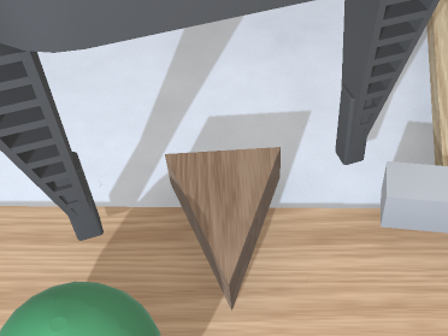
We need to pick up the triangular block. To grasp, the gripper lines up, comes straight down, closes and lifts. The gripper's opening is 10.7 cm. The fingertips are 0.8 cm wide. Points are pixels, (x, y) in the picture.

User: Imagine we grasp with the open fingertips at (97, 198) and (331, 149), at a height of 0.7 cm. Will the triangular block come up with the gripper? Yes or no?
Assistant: Yes
